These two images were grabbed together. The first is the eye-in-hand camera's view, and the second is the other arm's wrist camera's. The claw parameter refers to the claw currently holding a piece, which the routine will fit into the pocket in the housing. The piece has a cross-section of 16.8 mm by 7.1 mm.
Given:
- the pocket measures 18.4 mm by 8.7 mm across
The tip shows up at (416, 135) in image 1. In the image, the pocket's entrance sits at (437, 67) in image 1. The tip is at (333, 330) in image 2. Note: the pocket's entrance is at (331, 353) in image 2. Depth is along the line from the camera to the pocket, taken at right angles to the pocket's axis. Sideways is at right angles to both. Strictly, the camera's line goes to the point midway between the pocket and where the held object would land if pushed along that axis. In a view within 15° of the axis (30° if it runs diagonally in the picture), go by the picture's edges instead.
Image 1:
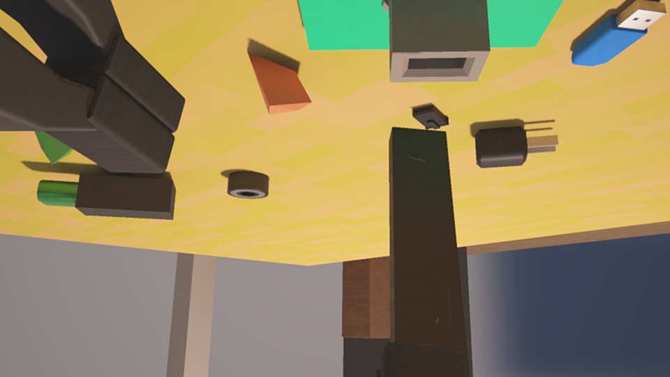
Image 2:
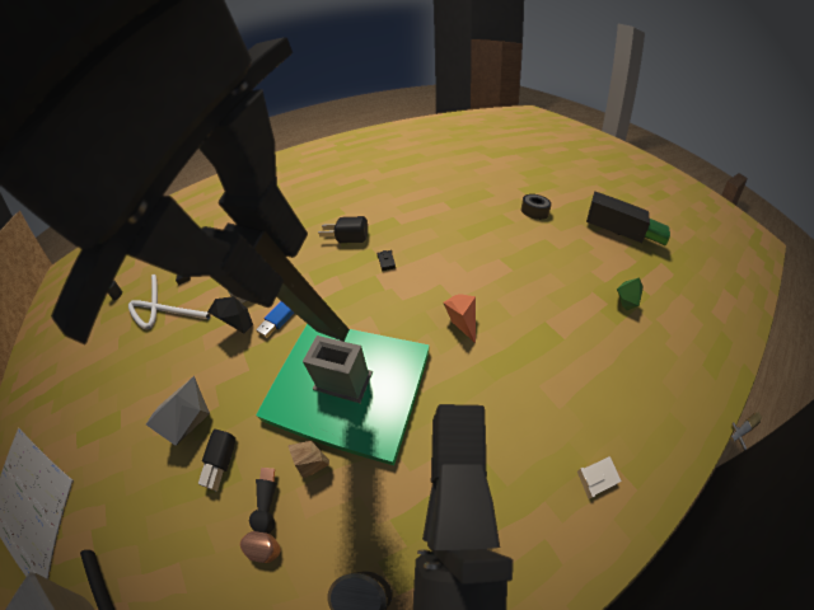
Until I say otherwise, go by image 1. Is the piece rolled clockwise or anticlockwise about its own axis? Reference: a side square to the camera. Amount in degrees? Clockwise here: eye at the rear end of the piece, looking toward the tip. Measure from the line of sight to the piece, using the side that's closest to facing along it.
clockwise, 13.0°
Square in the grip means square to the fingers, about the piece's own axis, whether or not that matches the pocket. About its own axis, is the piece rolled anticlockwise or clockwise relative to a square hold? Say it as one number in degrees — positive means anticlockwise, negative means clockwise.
-1.8
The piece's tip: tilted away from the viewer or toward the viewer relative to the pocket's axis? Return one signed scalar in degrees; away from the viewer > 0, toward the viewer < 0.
20.9
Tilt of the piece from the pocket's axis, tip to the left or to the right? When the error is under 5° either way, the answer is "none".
none
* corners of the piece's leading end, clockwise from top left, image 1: (393, 126), (444, 131), (439, 144), (390, 140)
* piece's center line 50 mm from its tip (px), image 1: (424, 282)
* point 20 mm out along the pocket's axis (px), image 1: (439, 125)
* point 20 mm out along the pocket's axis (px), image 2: (323, 331)
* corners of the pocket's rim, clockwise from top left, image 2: (320, 344), (348, 351), (343, 363), (314, 356)
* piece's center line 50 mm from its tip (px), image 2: (290, 289)
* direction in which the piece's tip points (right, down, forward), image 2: [0.12, 0.38, 0.92]
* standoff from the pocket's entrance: 23 mm
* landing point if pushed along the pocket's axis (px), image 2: (342, 356)
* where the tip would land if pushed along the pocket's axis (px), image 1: (415, 67)
